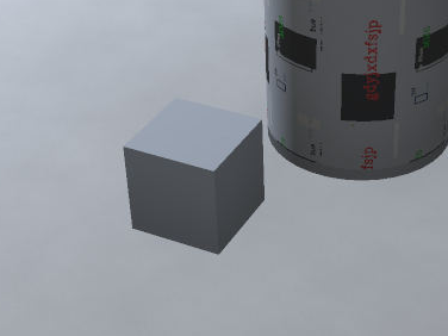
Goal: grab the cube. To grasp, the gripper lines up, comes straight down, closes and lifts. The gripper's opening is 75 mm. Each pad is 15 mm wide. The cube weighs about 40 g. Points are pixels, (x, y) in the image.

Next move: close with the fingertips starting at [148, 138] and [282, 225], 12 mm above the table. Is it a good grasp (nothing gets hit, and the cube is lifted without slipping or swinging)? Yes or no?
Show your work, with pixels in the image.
Way in: clear.
The fingers overlap it by 23 mm from their tips.
Width at the pads: 41 mm
Once gripped, the pads press on it about 10° from head-on.
Weight: about 40 g
Center of mass: [196, 174], 8 mm horizontally from the middle of where it's gripped
The pads can hold that.
Answer: Yes
